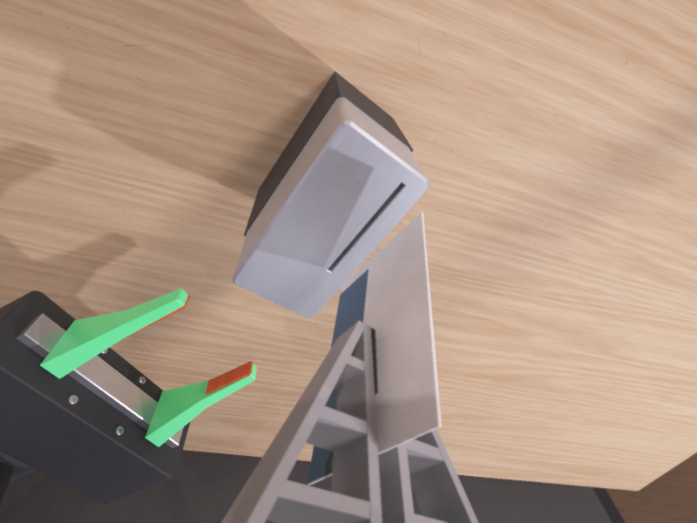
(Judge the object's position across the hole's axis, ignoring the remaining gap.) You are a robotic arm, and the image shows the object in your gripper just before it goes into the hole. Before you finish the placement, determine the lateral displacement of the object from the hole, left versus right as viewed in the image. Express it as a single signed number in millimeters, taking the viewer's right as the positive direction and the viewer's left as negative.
+4.4 mm

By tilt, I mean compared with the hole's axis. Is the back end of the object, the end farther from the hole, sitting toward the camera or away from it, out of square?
Away from it

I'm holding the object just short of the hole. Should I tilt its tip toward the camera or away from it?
Away from the camera.

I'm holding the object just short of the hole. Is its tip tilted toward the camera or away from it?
Toward the camera.

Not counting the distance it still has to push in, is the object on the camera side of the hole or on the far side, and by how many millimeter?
On the far side, 4.3 mm.

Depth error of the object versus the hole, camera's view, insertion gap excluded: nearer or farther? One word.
farther

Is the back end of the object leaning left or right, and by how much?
Left, 11°

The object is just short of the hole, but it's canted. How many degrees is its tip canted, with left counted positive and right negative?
-11°
